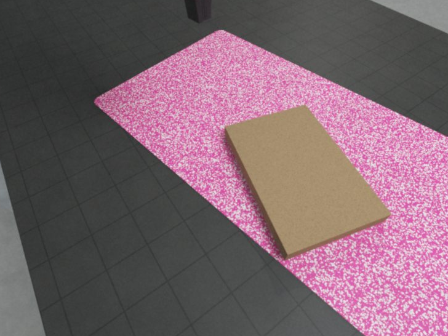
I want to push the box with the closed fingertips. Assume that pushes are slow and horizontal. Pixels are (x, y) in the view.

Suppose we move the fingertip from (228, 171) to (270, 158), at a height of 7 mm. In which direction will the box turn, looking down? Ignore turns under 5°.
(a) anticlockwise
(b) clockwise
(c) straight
b
